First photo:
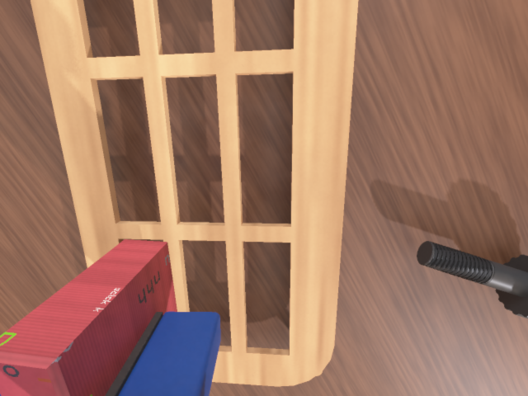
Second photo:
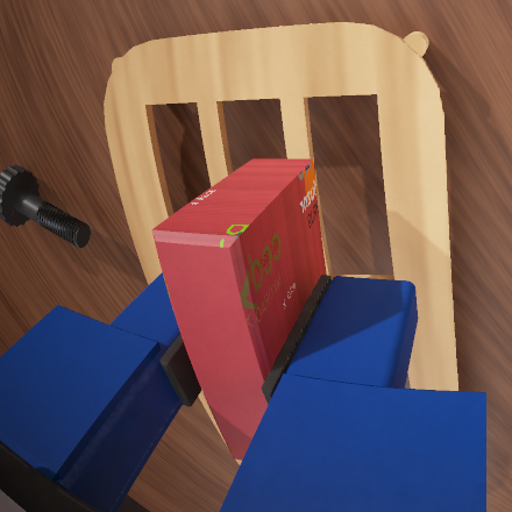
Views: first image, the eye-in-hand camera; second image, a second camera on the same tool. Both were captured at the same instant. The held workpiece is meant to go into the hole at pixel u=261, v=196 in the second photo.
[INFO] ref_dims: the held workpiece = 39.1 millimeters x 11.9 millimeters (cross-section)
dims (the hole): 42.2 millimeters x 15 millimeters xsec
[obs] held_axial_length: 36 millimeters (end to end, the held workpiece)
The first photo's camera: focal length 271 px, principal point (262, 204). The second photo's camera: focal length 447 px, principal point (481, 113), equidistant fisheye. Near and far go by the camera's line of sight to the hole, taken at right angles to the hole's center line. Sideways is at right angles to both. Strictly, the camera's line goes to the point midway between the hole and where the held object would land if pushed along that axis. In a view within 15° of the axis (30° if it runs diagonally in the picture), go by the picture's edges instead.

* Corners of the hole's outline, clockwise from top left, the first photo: (178, 240), (225, 241), (231, 352), (190, 349)
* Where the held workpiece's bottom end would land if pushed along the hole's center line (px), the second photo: (311, 228)
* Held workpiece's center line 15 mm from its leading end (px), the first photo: (127, 341)
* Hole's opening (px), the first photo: (206, 299)
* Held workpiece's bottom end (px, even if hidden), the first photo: (158, 299)

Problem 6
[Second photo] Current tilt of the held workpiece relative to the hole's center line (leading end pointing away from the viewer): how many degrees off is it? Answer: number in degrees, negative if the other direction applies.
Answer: 5
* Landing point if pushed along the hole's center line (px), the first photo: (174, 278)
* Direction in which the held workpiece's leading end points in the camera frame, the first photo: [0.13, -0.35, 0.93]
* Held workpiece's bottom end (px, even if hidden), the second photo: (296, 255)
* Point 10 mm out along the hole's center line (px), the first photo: (197, 319)

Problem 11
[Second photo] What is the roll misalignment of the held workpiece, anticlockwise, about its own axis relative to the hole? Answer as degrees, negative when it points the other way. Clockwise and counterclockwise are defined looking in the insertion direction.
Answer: -1

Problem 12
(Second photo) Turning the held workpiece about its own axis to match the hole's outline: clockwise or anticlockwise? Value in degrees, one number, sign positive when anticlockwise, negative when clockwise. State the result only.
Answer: 1

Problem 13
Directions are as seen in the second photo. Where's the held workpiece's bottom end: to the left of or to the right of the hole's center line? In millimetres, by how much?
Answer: Right, 12.8 mm

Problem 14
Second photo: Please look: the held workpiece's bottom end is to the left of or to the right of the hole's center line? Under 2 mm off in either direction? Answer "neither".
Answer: Right
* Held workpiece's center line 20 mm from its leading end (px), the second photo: (264, 309)
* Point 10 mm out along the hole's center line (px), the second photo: (243, 216)
